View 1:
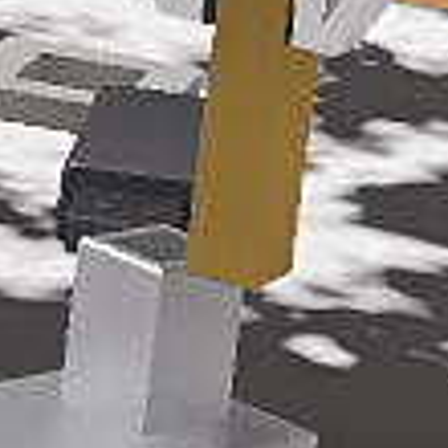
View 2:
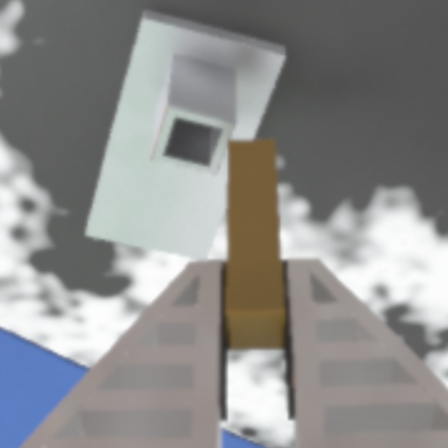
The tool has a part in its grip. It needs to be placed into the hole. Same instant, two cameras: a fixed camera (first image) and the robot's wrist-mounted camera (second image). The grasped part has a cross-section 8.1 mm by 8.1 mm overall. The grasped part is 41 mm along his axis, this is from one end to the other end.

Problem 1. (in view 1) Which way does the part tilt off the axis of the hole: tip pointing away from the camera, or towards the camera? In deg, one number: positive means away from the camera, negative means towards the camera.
0
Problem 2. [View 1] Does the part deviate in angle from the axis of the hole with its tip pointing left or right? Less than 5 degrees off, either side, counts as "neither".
neither
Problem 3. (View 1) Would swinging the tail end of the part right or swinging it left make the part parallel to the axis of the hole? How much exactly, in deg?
0 degrees
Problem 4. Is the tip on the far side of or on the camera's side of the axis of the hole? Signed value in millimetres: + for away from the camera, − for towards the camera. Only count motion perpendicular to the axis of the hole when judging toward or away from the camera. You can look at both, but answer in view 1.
-7
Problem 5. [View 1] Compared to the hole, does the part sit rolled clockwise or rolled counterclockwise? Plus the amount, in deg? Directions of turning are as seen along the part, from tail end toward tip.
Counterclockwise, 19 degrees
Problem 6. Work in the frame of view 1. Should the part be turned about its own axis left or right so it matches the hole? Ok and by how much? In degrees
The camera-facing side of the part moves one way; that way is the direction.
Left, 19 degrees
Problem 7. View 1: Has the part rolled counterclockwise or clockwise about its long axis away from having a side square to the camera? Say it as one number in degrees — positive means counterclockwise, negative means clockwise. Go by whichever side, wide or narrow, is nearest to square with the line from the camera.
-24
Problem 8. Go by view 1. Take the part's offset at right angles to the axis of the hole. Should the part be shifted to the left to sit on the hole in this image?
Yes
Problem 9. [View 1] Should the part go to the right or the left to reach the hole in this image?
The left
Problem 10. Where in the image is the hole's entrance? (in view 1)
[163, 246]
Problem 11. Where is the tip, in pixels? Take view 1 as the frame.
[237, 275]
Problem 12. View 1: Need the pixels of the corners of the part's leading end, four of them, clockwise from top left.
[189, 274], [221, 259], [285, 276], [253, 291]
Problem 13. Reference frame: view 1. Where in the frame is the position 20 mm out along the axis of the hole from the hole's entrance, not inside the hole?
[186, 56]
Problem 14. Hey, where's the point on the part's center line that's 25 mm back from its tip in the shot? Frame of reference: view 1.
[267, 34]
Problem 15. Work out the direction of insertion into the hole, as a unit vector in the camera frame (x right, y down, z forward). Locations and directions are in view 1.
[-0.10, 0.96, 0.24]
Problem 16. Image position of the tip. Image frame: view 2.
[251, 157]
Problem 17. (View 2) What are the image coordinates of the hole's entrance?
[192, 142]
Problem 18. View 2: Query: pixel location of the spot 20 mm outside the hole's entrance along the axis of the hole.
[187, 217]
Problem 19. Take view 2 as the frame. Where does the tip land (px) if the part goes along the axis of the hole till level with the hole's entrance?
[251, 156]
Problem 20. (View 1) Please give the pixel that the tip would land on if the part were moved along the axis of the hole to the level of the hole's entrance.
[237, 276]
